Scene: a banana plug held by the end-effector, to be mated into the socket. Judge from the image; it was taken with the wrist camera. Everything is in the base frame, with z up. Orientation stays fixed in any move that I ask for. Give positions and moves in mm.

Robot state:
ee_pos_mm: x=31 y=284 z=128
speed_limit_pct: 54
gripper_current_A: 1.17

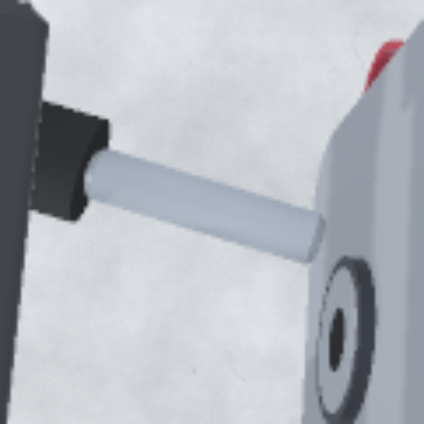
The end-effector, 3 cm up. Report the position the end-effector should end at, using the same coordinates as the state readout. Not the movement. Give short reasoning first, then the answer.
Now at x=31 y=284 z=128
Move by x=0 y=0 z=30
x: 31 + 0 = 31
y: 284 + 0 = 284
z: 128 + 30 = 158
Answer: x=31 y=284 z=158
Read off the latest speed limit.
54%
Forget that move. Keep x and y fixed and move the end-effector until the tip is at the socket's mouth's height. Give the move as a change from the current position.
x=0 y=0 z=-2
